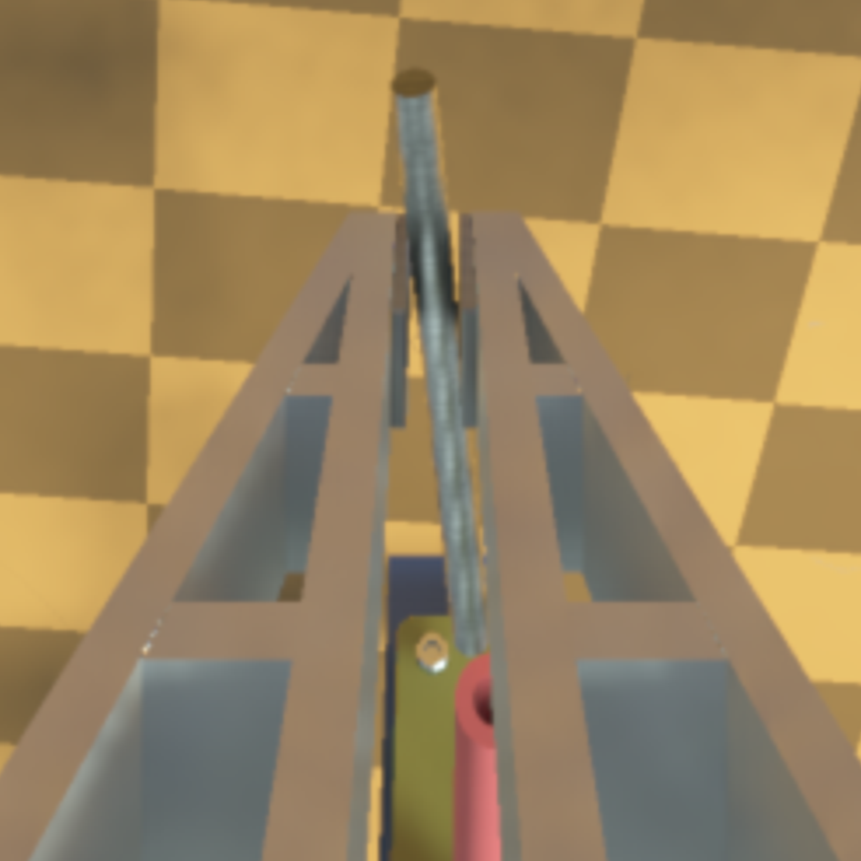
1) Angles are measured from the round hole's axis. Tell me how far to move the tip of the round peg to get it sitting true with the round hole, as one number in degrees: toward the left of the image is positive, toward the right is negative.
5°

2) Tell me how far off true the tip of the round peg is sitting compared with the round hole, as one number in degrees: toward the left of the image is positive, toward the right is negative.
-5°

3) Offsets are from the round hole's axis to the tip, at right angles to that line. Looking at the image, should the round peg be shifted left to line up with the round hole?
No

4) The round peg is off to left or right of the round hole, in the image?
Left

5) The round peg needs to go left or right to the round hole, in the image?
Right

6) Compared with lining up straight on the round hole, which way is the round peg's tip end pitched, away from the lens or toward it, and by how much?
Toward the lens, 2°

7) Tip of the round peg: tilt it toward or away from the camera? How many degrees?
Away, 2°

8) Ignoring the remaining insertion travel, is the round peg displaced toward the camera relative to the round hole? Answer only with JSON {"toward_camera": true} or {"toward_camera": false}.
{"toward_camera": false}

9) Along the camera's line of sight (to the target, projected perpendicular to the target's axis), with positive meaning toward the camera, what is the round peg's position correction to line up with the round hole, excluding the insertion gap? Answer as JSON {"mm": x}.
{"mm": 1.5}
